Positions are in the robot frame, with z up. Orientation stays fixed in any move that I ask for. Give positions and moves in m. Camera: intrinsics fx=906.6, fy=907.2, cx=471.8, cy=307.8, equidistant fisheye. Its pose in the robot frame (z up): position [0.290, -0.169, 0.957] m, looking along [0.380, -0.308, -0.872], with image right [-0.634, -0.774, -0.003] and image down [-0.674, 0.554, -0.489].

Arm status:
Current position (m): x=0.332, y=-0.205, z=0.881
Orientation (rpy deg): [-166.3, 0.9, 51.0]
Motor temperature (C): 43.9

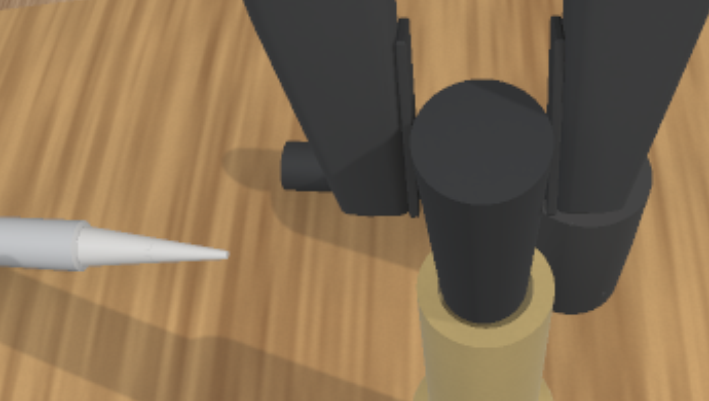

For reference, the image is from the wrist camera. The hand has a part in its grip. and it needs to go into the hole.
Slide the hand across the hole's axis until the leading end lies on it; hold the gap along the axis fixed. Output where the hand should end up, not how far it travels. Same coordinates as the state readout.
x=0.333, y=-0.206, z=0.881
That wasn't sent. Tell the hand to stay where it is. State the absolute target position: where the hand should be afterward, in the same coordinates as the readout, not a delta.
x=0.332, y=-0.205, z=0.881
